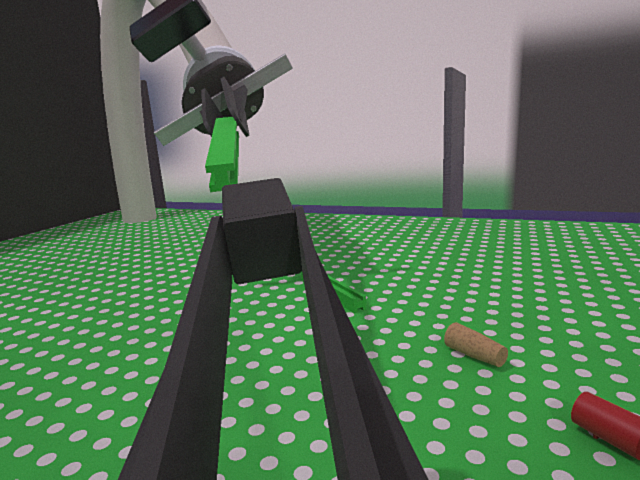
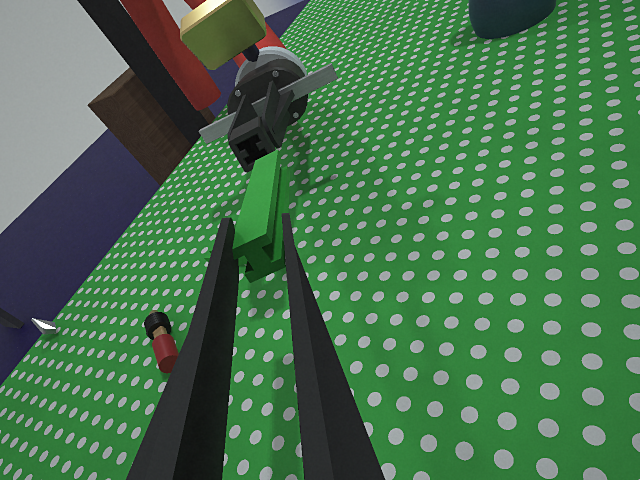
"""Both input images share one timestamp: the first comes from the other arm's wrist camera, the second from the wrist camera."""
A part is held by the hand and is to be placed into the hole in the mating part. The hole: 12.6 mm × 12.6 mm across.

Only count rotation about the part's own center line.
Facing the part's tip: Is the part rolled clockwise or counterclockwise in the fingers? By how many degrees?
Clockwise, 23.7°
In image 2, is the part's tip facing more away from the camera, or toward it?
Away
